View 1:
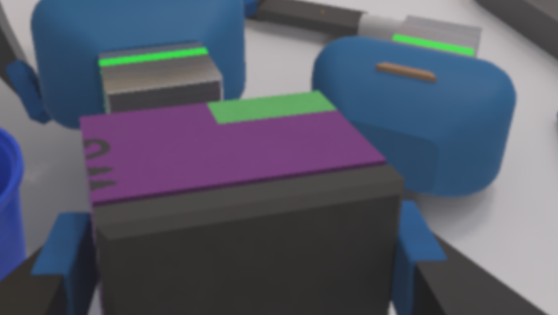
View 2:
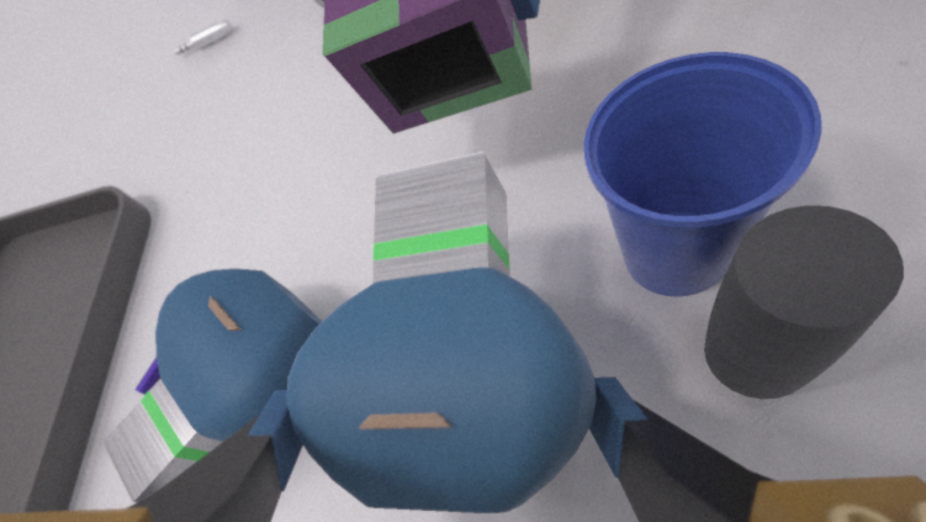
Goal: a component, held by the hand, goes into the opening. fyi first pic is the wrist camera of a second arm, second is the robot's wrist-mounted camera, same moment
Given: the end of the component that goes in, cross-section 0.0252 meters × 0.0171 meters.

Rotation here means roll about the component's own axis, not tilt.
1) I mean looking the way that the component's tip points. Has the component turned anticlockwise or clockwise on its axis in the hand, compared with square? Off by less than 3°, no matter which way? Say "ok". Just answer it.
Anticlockwise
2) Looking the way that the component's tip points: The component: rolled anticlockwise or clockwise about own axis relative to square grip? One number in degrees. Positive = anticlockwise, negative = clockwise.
22
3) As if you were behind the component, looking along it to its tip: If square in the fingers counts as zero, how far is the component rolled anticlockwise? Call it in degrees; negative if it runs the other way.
22
